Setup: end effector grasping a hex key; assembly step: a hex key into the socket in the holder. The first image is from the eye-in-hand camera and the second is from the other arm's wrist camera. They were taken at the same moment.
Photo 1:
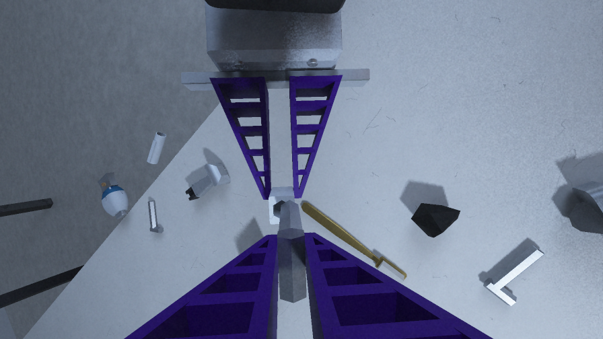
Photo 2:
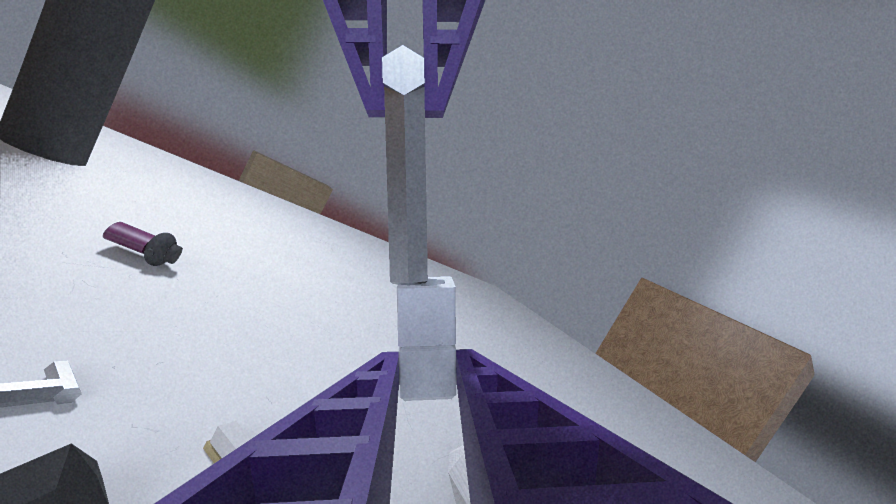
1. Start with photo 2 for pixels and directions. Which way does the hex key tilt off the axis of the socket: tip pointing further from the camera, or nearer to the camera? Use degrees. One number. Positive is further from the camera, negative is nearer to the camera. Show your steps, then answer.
If it were straight, the hex key would be seen about 80° from end-on
It's seen about 80° from end-on
Its back end leans 80 - 80 = 0°
Answer: 0
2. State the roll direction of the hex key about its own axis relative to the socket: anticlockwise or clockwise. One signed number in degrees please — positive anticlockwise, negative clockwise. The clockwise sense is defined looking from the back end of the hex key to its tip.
0
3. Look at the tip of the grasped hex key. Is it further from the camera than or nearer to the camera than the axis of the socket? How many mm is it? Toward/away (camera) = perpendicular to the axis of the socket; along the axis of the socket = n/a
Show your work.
Photo 2: tip at (409, 281), socket at (426, 282)
Photo 1: tip at (289, 209), socket at (282, 210)
Let g be the gap along the axis, d the offset away from photo 2's camera, and s the offset to the right in photo 2
s ≈ -3.6 mm
In photo 2 it looks 0.1 mm out along the axis: 0.98 g + 0.18 d = 0.1
In photo 1 it looks -0.6 mm out along the axis: 0.28 g + 0.95 d + 0.13 s = -0.6
Solving: g = 0.1 mm, d = -0.2 mm
Answer: 0.2 mm nearer
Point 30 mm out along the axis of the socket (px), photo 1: (280, 234)
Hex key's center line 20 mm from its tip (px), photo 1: (290, 223)
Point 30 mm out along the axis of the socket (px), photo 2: (423, 139)
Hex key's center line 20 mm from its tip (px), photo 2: (407, 187)
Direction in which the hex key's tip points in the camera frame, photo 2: [0.01, 0.99, 0.11]
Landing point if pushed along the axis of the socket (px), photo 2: (409, 282)
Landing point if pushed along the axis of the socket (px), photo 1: (289, 209)
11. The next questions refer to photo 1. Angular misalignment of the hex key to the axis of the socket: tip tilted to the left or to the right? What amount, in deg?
0°
